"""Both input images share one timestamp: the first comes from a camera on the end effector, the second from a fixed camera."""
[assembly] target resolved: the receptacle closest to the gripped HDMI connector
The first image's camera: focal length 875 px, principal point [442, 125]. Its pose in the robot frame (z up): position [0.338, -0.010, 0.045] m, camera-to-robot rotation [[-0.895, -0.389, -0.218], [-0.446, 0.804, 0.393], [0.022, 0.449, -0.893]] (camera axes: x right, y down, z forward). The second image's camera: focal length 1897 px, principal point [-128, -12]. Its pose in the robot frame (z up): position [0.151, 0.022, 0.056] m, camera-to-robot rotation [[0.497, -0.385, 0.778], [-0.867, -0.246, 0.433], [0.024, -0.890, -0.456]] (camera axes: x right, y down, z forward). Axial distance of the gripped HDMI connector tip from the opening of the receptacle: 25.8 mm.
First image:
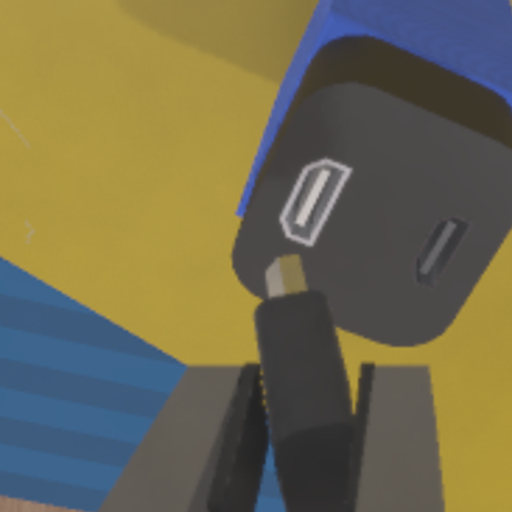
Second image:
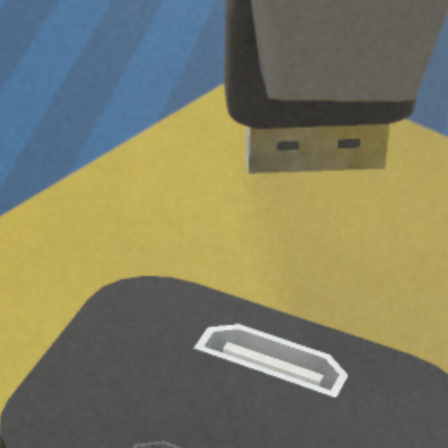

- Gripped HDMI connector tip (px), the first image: [285, 295]
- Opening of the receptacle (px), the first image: [311, 200]
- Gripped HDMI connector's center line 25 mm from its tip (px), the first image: [315, 450]
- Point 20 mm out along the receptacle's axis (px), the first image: [295, 276]
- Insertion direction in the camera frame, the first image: [-0.02, -0.45, 0.89]
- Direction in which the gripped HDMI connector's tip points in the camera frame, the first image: [-0.28, -0.53, 0.80]
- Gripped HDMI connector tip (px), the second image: [313, 157]
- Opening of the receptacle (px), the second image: [273, 356]
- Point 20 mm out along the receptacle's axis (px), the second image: [296, 205]
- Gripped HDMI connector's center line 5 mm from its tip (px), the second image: [316, 123]
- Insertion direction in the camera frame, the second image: [-0.02, 0.89, 0.46]
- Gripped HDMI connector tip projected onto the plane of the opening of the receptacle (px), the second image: [283, 353]
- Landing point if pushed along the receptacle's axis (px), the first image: [307, 194]
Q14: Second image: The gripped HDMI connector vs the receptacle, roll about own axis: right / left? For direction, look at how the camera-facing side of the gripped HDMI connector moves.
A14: Right
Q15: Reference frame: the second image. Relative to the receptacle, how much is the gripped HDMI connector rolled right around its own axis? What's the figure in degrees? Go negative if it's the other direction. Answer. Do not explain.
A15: +27
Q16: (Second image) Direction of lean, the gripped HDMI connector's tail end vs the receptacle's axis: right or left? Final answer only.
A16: Left
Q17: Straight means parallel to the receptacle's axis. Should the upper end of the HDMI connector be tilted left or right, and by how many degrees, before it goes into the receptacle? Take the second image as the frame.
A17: Right, 3 degrees
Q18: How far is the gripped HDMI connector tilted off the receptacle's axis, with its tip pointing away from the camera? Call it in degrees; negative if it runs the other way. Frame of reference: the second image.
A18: +16
